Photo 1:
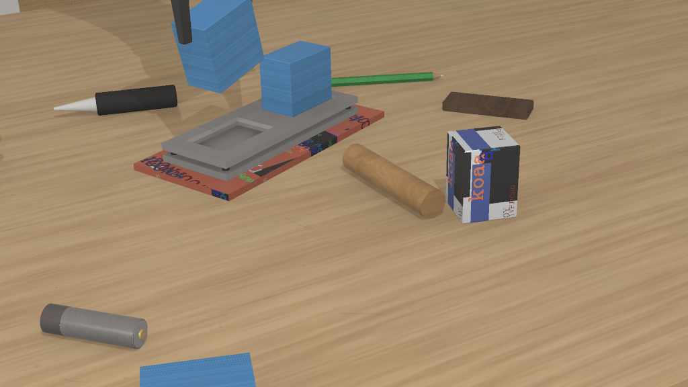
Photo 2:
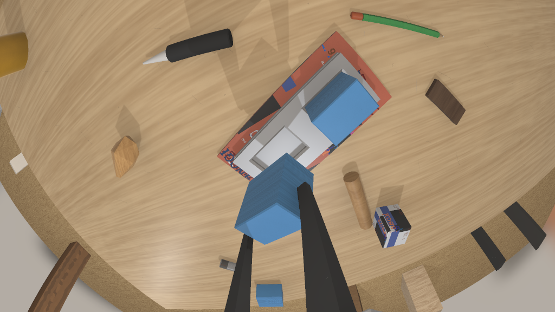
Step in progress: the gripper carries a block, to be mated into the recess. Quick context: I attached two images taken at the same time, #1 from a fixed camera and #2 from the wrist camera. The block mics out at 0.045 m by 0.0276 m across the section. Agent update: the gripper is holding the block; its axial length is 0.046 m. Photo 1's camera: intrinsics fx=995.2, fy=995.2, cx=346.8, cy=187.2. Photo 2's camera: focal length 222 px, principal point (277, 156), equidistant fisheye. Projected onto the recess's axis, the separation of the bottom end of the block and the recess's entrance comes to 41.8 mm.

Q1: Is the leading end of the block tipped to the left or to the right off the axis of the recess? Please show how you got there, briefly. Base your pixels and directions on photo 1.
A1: Leading end at (227, 72)
30 mm back along its center line: (216, 31)
If it were straight, that would be at (223, 27)
The difference has a component of 7.2 px to the left
At about 1.6 px/mm, that's 7.2 / 1.6 = 4.5 mm
Its rear end leans asin(4.5 / 30) = 9° that way, so its leading end points to the right
Answer: Right
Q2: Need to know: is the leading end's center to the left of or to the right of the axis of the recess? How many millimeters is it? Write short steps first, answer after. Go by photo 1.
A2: Leading end at (227, 72), recess at (230, 133)
Gap along the axis ≈ 41.8 mm
Pushed straight in, it lands at (231, 132)
Its miss has a component of 1.3 px to the right
Scale that way ≈ 1.52 px/mm
Offset = 1.3 / 1.52 = 0.9 mm
Answer: 0.9 mm right
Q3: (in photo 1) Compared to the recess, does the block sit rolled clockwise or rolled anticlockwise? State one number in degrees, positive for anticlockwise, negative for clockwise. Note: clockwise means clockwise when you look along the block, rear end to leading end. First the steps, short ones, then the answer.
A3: Across its leading end, its midline runs from (205, 89) to (247, 56)
Matched to the recess, that would run from (205, 89) to (248, 56)
So it's rolled about 1° anticlockwise
Answer: +1
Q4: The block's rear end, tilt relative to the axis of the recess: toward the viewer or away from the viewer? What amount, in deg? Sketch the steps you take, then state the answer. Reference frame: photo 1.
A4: If it were straight, the block would be seen about 72° from end-on
It's seen about 61° from end-on
Its rear end leans 72 - 61 = 11° toward the viewer, so its leading end points away from the viewer
Answer: 11° toward
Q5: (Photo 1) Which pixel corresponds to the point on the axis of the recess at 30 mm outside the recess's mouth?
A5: (227, 90)
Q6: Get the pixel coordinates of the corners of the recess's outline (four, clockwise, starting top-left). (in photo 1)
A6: (190, 140), (237, 118), (269, 127), (222, 149)
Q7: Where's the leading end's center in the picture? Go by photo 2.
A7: (280, 177)
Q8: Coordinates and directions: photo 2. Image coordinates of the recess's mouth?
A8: (278, 154)
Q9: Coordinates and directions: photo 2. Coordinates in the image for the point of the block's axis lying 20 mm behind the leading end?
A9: (276, 197)
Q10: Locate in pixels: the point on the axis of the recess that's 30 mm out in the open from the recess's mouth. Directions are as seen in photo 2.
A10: (279, 171)
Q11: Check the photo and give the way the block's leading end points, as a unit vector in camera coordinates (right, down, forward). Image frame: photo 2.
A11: [0.15, -0.62, 0.77]
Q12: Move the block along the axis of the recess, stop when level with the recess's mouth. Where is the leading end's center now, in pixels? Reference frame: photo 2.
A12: (279, 152)
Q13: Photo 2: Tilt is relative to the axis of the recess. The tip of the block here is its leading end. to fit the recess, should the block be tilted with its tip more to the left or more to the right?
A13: left
